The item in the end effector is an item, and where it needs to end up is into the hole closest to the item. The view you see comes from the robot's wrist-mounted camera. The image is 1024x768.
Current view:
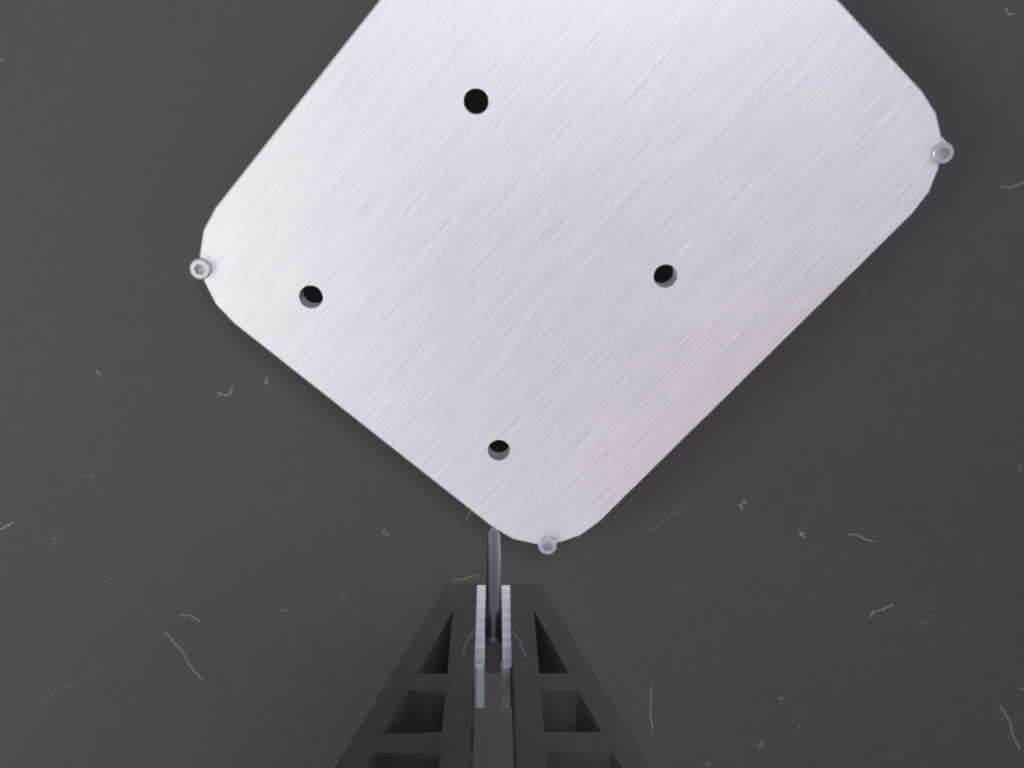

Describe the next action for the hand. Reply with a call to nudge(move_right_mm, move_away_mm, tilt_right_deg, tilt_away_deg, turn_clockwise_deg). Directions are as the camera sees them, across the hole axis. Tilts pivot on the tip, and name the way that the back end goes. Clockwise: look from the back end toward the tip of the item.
nudge(1.2, 0.6, 0, 0, 0)
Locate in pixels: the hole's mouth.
(498, 450)
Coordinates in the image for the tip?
(493, 526)
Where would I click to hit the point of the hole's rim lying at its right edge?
(510, 450)
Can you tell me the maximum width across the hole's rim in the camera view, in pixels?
22
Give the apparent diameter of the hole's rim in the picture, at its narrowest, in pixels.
21
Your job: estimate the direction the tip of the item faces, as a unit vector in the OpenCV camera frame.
[-0.02, -0.32, 0.95]
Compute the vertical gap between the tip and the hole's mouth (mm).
39.1
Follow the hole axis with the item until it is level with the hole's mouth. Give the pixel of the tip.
(493, 447)
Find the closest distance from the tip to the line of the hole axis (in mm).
1.3
